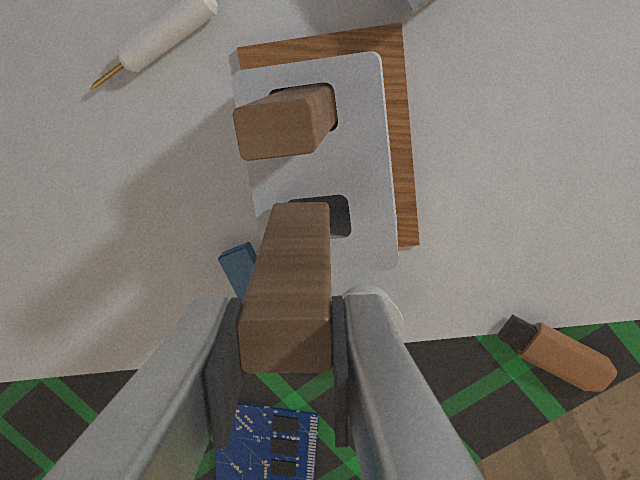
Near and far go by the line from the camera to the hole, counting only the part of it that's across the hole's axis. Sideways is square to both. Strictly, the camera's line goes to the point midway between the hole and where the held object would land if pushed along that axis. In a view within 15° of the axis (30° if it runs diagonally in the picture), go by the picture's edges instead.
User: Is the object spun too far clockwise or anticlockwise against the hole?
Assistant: clockwise
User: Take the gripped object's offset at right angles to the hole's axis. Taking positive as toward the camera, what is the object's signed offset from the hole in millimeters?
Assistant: -2.7 mm
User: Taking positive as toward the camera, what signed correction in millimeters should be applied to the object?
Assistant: +2.7 mm
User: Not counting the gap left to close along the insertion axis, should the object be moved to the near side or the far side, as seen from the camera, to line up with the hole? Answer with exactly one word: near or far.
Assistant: near
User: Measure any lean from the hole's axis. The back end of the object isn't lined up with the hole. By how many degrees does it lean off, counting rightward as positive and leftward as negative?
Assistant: +7°
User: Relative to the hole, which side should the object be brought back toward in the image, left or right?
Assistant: Right
